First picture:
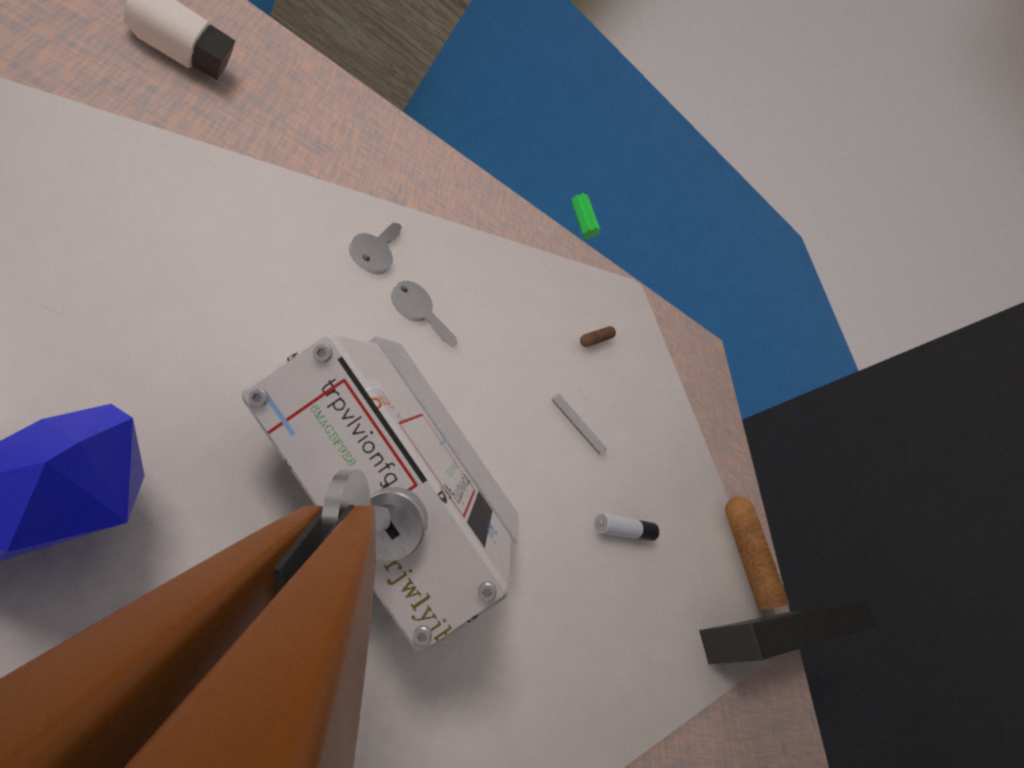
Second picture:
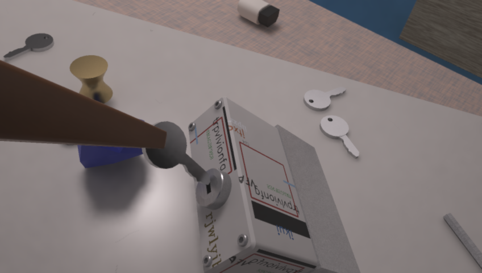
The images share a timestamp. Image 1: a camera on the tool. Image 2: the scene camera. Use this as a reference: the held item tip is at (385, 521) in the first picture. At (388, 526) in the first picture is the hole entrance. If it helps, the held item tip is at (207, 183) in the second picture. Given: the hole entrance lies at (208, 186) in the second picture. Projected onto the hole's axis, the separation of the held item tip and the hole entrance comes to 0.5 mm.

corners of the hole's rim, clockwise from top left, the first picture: (377, 518), (385, 513), (400, 534), (392, 540)

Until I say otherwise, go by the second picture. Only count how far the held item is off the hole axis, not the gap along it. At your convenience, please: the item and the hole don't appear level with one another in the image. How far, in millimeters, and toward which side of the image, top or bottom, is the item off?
Toward the top, 1.7 mm

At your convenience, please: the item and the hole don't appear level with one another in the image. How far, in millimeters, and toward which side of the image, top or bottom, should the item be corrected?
Toward the bottom, 1.7 mm
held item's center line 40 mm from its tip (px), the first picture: (334, 517)

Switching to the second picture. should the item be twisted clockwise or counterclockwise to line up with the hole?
counterclockwise

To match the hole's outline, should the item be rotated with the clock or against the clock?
against
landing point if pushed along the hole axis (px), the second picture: (208, 183)
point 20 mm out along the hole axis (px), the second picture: (177, 174)
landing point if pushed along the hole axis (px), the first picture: (386, 520)

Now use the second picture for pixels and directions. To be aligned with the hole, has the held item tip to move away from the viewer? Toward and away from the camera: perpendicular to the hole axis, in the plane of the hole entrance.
no

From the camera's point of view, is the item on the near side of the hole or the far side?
The far side.
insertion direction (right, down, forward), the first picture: [0.02, -0.01, 1.00]

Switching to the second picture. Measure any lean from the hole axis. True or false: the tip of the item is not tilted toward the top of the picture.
True

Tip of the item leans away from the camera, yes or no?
No
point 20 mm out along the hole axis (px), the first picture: (368, 549)

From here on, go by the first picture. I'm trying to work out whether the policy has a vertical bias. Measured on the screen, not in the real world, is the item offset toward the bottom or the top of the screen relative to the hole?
Top

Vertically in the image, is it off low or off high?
High
